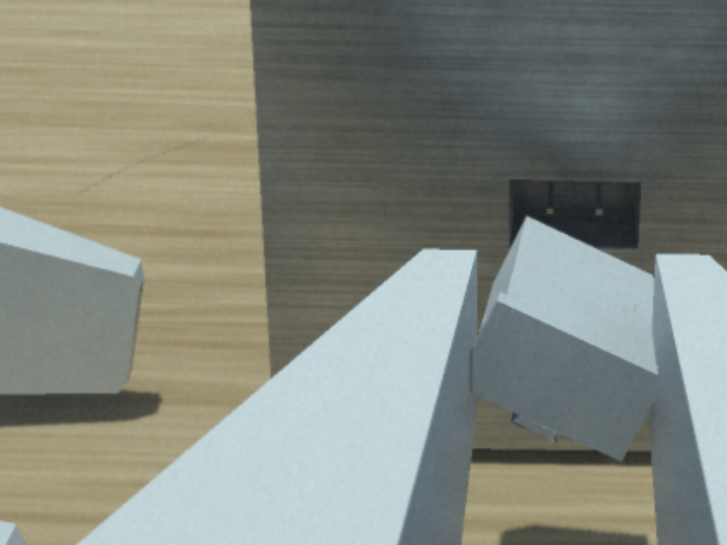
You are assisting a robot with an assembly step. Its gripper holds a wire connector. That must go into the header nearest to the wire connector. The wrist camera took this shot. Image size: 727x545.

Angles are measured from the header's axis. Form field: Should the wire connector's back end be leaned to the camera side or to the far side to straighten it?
The back end should be leaned 4° to the far side.

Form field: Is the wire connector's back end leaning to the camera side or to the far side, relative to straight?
The back end leans 4° to the camera side.

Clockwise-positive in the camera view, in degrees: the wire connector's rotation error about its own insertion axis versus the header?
24°

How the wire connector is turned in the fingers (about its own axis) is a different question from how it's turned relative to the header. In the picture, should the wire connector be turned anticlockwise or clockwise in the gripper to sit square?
anticlockwise

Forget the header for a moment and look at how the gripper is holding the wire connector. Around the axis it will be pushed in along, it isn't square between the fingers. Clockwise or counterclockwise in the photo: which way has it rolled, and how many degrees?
clockwise, 24 degrees

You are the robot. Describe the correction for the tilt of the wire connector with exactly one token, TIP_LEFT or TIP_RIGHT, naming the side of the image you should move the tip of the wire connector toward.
TIP_LEFT

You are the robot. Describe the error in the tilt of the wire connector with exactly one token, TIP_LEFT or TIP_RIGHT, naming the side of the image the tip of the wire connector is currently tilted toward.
TIP_RIGHT

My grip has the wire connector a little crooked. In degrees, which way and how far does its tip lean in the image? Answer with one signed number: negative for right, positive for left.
-2°
